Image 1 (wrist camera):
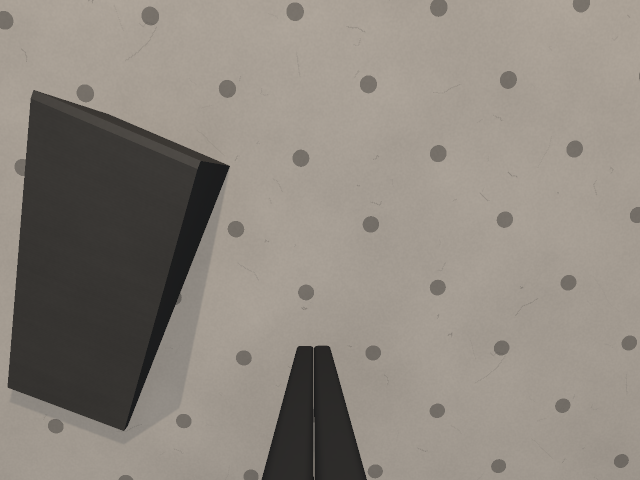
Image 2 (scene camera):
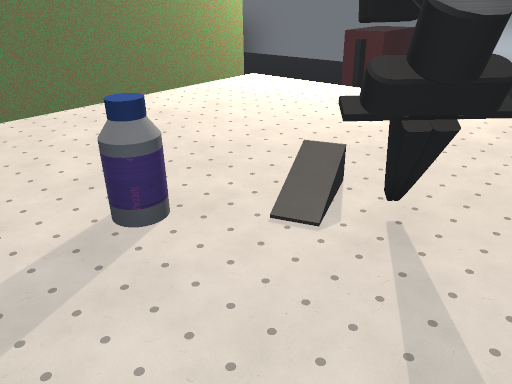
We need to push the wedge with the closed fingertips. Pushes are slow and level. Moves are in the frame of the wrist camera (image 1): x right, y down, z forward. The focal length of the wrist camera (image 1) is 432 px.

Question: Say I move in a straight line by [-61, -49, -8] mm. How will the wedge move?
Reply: It slides, and turns counterclockwise by about 25° (seen from above).
